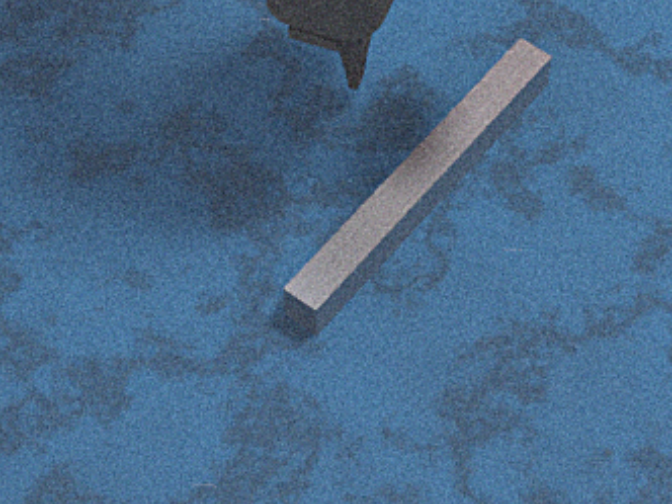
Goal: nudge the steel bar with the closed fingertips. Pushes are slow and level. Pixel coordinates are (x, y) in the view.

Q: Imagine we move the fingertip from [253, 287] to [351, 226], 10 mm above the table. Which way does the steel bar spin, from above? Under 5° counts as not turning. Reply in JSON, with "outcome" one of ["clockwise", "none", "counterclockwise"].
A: {"outcome": "none"}
